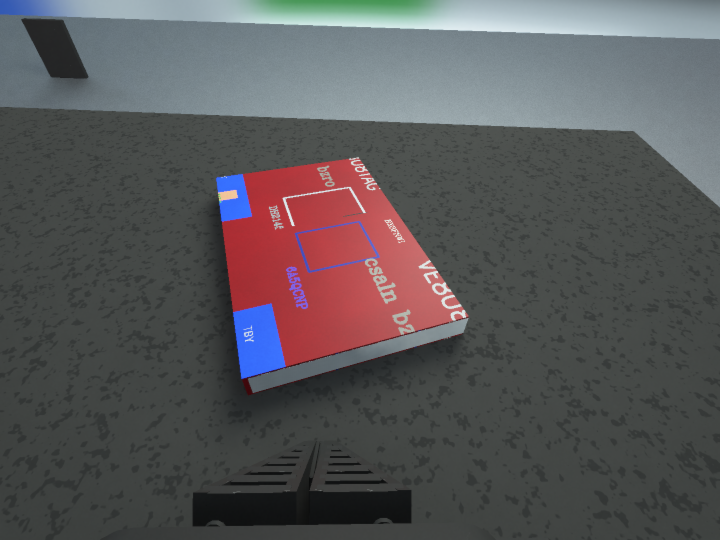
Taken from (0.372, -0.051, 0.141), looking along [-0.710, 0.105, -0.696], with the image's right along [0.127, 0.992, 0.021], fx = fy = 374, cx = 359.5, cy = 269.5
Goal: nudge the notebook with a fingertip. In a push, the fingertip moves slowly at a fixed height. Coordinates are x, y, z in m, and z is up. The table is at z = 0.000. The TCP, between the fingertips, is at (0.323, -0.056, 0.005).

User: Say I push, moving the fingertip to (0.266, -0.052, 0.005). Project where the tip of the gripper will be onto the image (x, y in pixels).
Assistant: (322, 323)

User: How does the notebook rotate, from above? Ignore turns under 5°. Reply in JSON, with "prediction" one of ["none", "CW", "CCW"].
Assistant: {"prediction": "none"}
